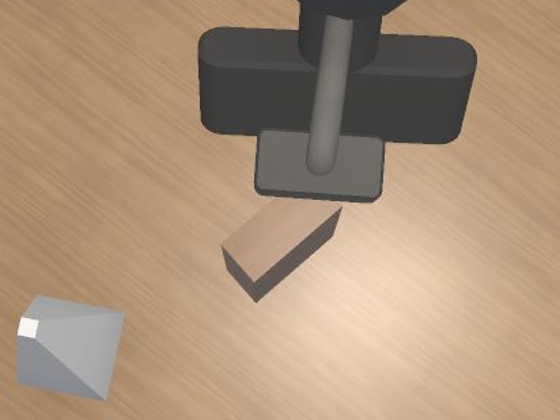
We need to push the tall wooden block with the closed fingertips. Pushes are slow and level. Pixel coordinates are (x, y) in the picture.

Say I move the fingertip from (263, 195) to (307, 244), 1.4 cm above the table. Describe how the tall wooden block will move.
It slides, and turns clockwise by about 45° (seen from above).
